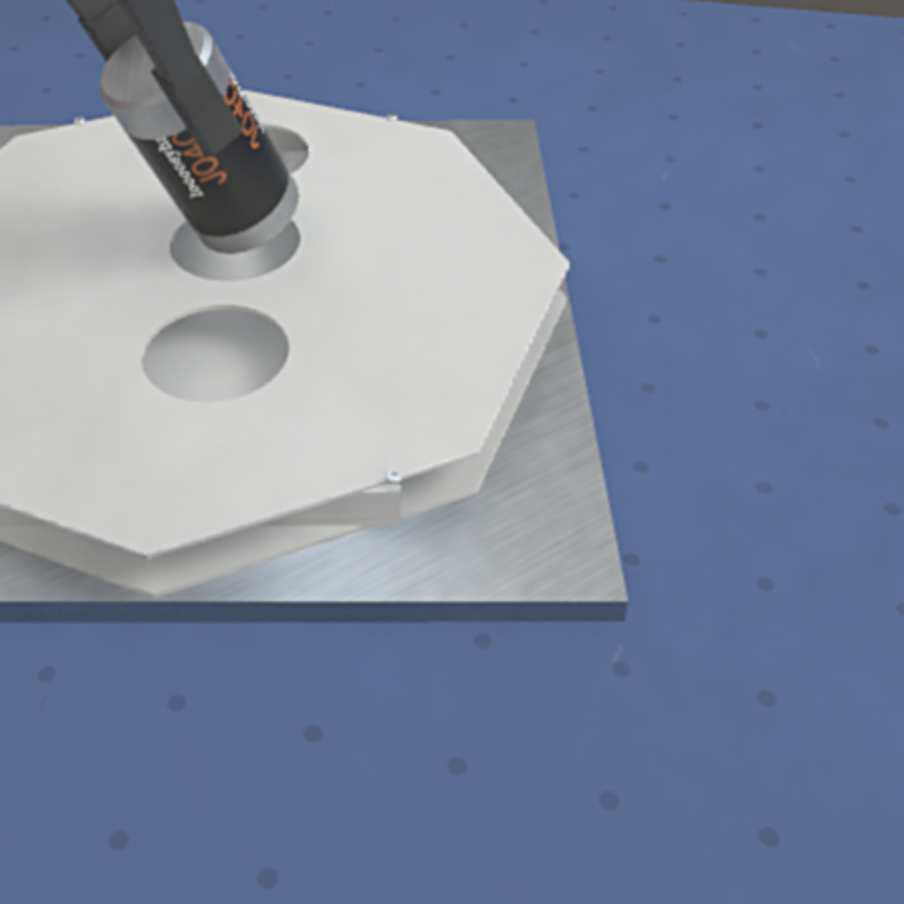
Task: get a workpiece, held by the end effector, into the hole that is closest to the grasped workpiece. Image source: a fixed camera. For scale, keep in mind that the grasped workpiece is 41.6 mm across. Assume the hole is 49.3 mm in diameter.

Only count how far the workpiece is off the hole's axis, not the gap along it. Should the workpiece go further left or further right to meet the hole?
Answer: left
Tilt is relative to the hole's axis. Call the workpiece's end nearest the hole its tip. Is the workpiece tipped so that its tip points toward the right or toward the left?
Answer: Its tip points toward the right.
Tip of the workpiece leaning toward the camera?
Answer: No
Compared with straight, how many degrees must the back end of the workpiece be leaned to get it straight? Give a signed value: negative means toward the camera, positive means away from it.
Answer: +10°
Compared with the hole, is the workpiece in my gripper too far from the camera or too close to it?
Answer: It's too far from the camera.
